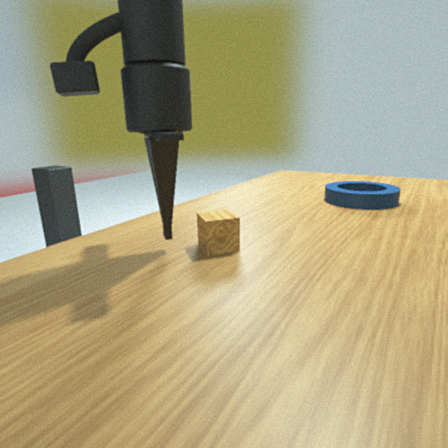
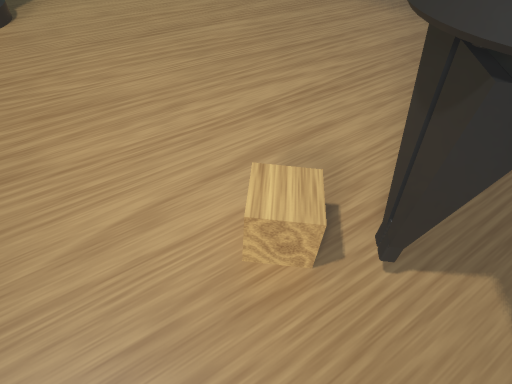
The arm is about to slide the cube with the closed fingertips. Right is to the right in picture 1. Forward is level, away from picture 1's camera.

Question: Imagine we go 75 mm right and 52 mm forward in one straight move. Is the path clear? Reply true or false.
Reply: false
